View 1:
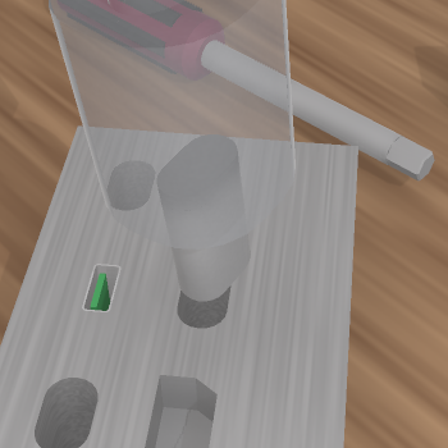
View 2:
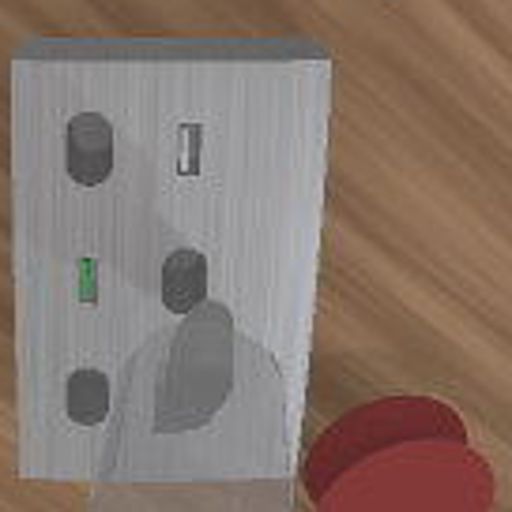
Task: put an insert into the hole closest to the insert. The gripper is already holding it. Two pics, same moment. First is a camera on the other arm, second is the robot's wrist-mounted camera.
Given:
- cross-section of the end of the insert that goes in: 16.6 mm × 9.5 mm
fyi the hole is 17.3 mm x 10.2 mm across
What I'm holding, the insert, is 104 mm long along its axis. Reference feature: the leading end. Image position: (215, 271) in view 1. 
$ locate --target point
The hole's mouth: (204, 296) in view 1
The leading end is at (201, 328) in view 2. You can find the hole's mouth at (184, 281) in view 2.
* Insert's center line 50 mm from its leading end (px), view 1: (177, 47)
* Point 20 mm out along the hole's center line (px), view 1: (201, 225)
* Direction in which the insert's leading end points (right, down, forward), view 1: [0.10, 0.60, 0.80]
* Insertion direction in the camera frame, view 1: [0.00, 0.62, 0.78]
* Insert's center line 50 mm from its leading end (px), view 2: (192, 474)
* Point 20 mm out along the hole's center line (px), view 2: (189, 323)
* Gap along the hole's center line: 13 mm
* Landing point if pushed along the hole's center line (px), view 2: (197, 301)
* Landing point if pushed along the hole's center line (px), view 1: (216, 316)
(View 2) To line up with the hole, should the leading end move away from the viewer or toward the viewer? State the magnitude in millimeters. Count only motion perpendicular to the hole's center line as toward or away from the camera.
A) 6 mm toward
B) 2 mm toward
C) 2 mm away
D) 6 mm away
A
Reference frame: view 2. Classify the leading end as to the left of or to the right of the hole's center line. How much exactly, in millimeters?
Right, 2 mm
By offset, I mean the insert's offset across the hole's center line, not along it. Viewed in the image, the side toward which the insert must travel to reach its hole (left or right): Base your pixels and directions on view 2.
Left
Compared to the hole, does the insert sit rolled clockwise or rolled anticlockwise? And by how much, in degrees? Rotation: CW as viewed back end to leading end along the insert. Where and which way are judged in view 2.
Clockwise, 29°
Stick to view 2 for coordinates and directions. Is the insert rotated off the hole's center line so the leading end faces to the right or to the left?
Right
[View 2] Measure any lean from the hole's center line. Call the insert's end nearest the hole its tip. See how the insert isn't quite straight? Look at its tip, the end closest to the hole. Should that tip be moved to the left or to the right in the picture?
Left
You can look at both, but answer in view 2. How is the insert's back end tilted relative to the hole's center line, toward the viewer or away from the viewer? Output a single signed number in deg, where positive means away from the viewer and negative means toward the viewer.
2
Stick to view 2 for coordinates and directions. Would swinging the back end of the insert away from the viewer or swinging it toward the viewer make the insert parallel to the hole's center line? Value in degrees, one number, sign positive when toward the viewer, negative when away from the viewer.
2
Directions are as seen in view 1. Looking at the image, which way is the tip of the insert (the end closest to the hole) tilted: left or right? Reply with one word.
right
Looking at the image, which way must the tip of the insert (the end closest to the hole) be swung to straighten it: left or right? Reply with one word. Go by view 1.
left
